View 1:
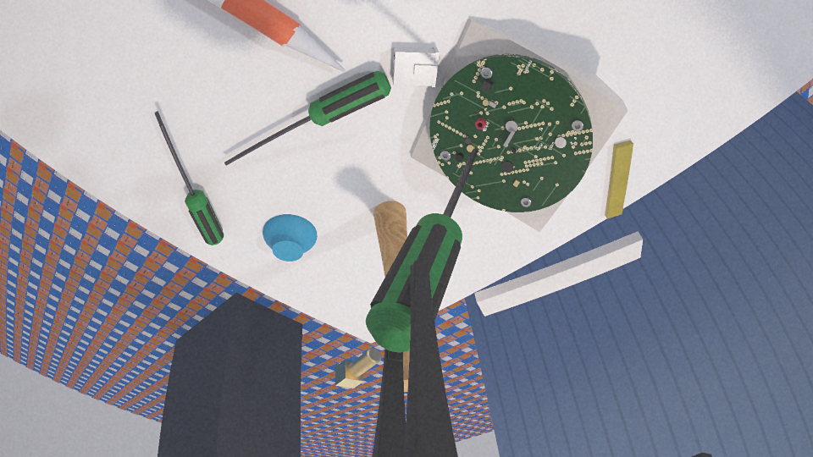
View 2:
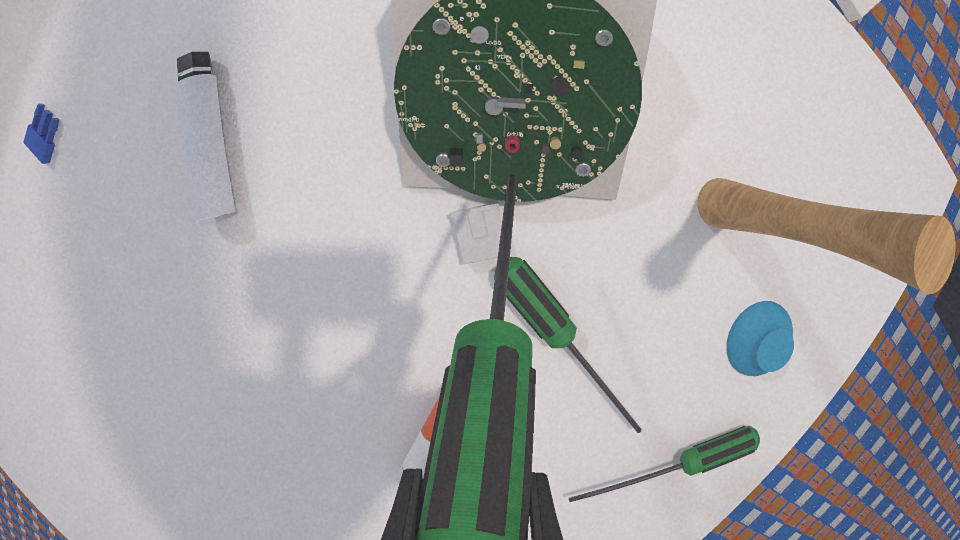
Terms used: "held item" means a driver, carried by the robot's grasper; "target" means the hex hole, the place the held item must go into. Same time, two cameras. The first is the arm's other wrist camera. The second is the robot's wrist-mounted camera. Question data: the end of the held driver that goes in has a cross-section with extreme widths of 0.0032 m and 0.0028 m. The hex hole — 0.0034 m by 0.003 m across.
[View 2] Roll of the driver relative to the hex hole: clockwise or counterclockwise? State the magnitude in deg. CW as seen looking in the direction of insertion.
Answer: Hard to tell from this view: probably between 8.0° clockwise and 26.0° counterclockwise. I'd look again from closer, or from another side.
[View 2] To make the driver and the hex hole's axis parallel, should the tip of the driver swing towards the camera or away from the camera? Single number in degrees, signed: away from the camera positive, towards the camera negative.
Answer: -4.0
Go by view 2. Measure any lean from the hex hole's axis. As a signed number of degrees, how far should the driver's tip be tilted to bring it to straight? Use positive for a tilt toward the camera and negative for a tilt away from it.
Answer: +4.0°
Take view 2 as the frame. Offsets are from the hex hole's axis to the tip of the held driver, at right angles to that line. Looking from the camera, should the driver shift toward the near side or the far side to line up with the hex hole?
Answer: Far side
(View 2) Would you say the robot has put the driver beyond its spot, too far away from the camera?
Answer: No
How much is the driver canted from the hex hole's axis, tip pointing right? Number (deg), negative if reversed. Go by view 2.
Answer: 2.4
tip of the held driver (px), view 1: (475,151)
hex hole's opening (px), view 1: (479,125)
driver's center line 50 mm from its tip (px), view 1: (453,199)
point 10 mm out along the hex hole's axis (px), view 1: (475,130)
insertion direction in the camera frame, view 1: [0.39, -0.54, 0.75]
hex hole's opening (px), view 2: (512,146)
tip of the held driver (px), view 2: (512,177)
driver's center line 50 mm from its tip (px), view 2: (501,273)
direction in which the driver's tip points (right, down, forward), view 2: [0.11, -0.63, 0.77]
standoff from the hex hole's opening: 32.6 mm
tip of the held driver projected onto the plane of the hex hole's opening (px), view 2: (512,134)
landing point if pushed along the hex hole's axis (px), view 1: (488,129)
